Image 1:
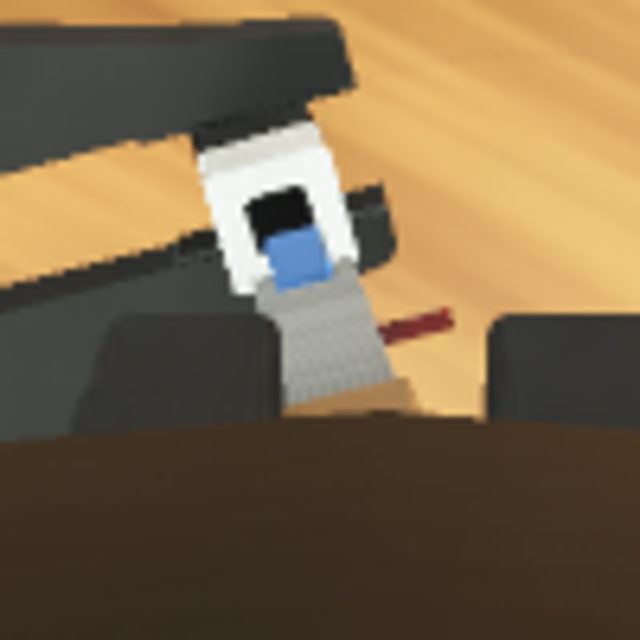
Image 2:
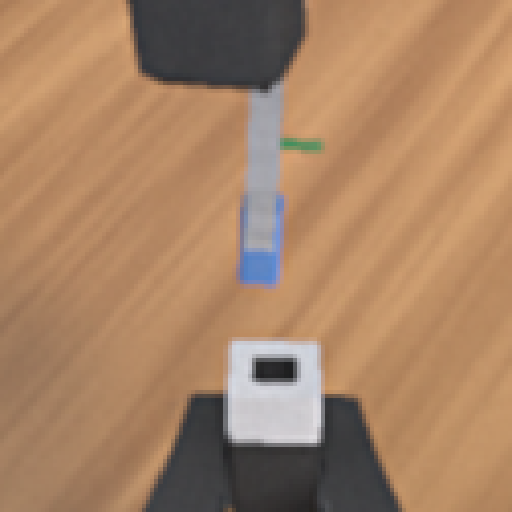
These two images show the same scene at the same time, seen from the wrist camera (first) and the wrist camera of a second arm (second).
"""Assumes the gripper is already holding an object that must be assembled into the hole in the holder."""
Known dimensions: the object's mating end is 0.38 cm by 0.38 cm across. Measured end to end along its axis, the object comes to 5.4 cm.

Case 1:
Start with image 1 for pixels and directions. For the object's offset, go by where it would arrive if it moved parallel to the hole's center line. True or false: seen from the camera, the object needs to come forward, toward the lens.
False
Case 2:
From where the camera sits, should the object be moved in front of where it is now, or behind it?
behind
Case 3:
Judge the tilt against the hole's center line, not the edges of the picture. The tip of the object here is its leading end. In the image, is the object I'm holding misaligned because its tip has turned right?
Yes
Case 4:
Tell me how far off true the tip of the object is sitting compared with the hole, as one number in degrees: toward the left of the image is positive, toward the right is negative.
-2°
